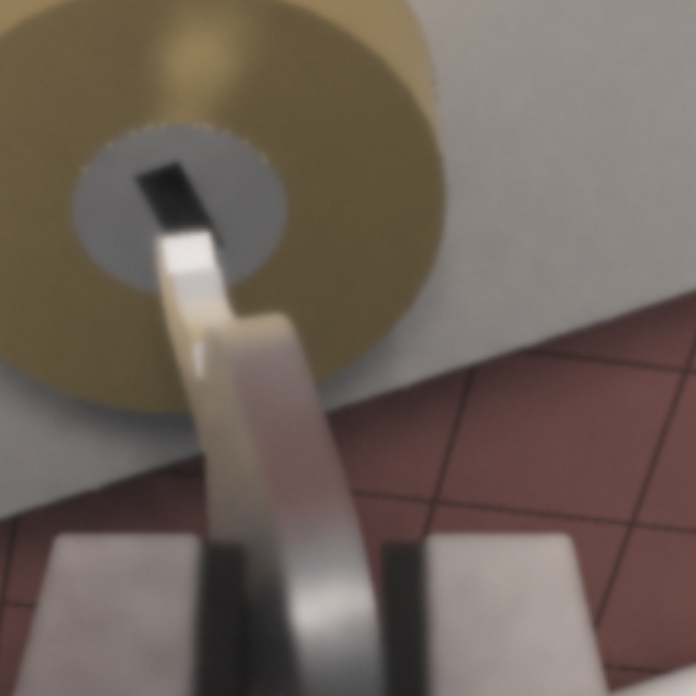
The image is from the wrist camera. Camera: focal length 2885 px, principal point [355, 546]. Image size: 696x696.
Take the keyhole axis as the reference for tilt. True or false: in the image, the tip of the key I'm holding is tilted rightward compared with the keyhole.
False
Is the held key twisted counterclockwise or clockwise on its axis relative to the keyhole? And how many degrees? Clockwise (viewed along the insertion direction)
clockwise, 21°
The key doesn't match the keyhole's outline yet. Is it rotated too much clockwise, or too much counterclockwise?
It's rotated too much clockwise.
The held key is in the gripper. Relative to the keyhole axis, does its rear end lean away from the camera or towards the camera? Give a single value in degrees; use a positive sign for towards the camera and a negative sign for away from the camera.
+1
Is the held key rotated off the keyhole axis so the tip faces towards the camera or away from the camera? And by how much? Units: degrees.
away, 1°
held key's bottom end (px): [178, 246]
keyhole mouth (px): [179, 211]
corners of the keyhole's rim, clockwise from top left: [132, 175], [179, 159], [225, 245], [180, 261]
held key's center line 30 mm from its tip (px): [284, 598]
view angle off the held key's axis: 38°
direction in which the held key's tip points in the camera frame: [-0.22, -0.67, 0.71]
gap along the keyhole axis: 3.5 mm
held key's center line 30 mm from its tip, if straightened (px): [179, 611]
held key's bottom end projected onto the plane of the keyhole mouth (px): [178, 209]
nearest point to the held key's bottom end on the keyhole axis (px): [179, 248]
